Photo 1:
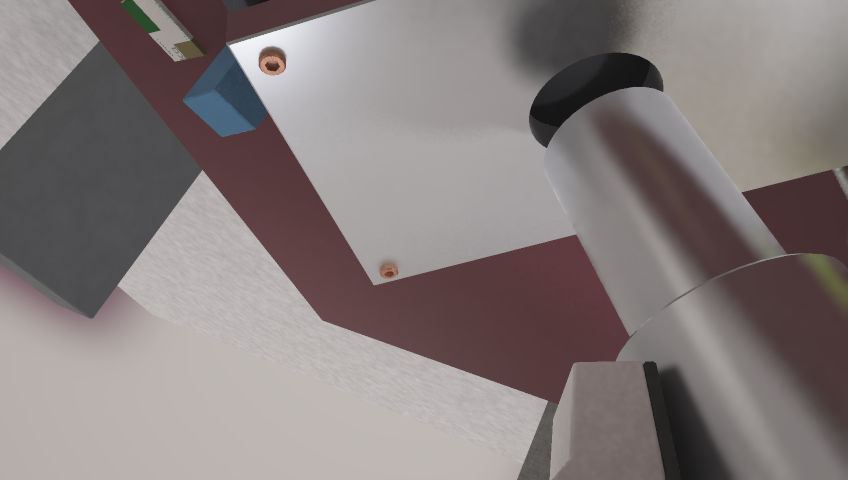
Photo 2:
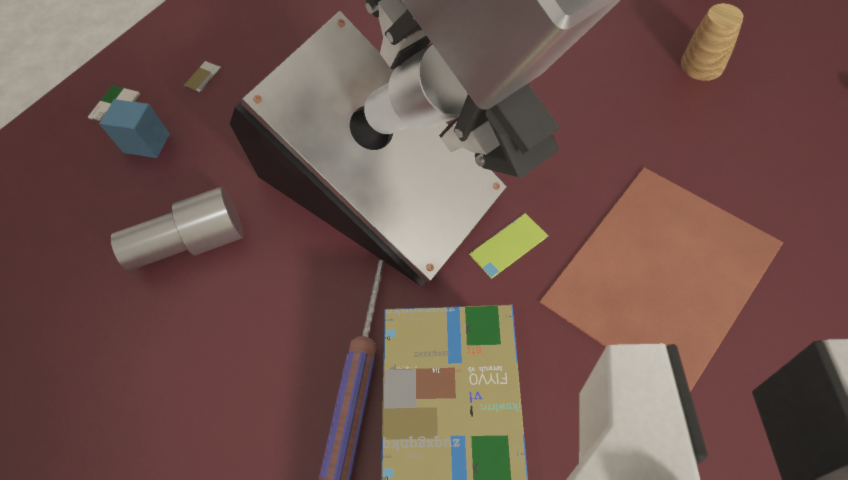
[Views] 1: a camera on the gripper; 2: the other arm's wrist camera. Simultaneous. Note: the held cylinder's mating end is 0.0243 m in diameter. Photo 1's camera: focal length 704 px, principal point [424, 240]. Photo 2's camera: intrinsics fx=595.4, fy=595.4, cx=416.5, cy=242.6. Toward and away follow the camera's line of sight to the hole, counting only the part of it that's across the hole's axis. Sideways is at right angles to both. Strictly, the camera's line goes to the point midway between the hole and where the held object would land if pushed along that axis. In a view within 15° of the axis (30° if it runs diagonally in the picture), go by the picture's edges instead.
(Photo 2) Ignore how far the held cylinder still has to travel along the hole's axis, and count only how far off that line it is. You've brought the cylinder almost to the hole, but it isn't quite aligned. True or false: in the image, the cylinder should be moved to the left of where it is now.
True
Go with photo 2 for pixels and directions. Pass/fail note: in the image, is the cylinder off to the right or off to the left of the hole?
Off to the right
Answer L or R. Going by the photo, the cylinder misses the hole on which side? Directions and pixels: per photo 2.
R
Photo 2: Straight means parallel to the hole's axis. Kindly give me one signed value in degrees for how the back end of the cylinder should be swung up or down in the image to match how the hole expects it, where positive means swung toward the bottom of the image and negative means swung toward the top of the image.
-5°
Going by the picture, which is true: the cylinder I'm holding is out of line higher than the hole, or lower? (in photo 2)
higher
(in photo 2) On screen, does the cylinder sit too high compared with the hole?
Yes
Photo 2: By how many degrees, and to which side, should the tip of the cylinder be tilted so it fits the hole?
6° to the right
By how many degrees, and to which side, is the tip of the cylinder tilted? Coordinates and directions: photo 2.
6° to the left
